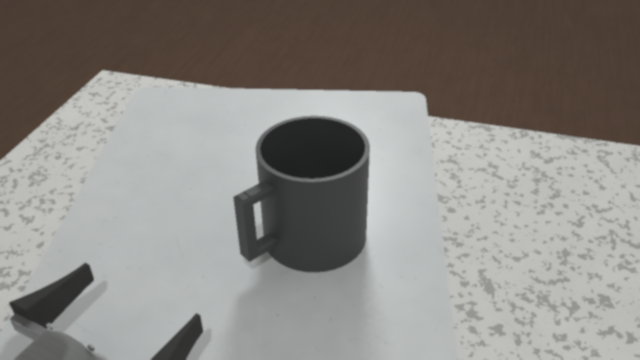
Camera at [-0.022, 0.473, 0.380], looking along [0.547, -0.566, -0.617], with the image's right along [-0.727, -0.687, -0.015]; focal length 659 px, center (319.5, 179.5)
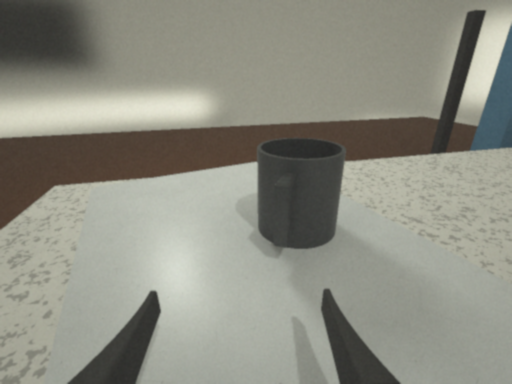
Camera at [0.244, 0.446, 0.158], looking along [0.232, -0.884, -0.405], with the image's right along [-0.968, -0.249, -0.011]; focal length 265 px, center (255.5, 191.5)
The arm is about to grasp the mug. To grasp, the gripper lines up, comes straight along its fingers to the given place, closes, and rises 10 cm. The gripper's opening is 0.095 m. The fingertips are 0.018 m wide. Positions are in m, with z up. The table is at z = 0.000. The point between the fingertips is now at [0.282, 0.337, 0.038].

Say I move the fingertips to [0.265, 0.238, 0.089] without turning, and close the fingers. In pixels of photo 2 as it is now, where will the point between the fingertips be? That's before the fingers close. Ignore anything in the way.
[294, 167]

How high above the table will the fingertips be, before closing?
0.089 m

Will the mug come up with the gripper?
No.
